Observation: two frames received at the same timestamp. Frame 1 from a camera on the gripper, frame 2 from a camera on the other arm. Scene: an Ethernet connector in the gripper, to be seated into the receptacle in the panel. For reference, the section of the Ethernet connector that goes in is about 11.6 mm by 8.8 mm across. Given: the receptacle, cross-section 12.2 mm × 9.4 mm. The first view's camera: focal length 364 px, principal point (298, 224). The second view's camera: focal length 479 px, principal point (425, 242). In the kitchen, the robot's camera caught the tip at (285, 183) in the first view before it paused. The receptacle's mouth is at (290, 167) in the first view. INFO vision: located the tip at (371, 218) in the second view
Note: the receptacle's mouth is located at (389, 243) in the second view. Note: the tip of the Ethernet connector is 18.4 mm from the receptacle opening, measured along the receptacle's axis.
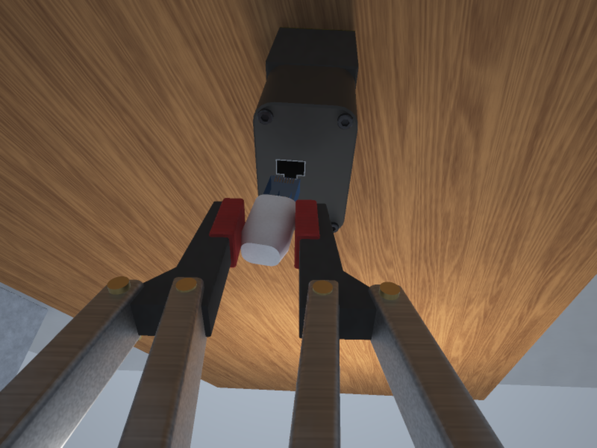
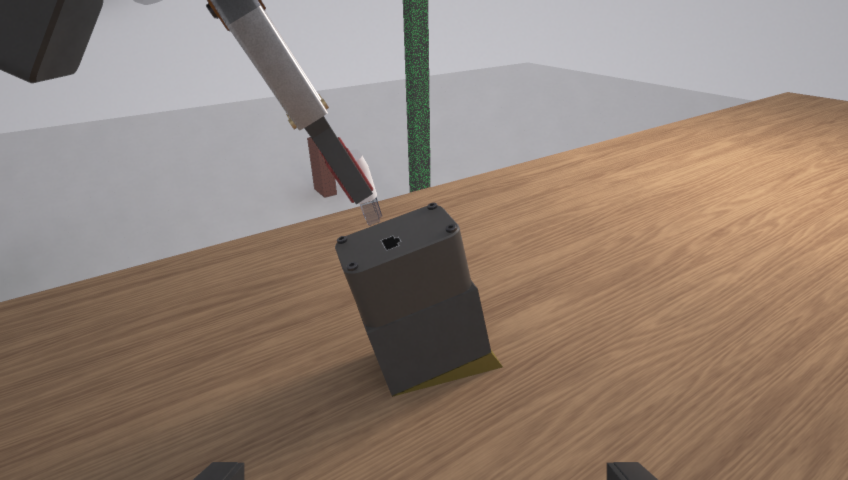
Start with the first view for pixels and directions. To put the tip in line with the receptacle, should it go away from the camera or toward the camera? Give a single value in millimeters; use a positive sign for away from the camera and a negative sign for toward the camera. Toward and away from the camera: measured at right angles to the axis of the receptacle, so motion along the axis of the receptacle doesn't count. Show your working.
The first view: tip at (285, 183), receptacle at (290, 167)
The second view: tip at (371, 218), receptacle at (389, 243)
Let g be the gap along the axis, d the offset away from the first view's camera, and s the offset to the right in the first view
s ≈ -0.9 mm
In the first view it looks 6.4 mm out along the axis: 0.58 g + 0.82 d = 6.4
In the second view it looks 15.4 mm out along the axis: 0.86 g - 0.02 d + 0.51 s = 15.4
Solving: g = 18.3 mm, d = -5.2 mm
Answer: 5.2
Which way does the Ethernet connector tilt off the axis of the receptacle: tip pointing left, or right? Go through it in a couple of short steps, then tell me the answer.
Tip at (285, 183)
30 mm back along its center line: (266, 236)
If it were straight, that would be at (275, 237)
The difference has a component of 9.3 px left
At about 3.0 px/mm, that's 9.3 / 3.0 = 3.1 mm
Its back end leans asin(3.1 / 30) = 6° that way, so its tip points right
Answer: right
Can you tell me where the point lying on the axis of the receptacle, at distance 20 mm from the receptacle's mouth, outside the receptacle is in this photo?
(285, 196)
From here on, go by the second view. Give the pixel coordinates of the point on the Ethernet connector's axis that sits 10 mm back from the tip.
(366, 203)
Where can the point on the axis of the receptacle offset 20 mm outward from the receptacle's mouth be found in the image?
(380, 212)
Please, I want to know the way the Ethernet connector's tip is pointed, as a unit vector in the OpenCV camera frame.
[0.19, 0.76, 0.61]
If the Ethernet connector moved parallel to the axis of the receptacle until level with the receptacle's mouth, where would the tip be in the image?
(381, 246)
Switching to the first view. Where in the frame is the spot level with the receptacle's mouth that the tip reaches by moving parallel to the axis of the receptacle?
(290, 157)
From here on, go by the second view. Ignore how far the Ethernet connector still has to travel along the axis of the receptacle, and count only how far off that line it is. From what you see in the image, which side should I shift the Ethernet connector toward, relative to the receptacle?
The right
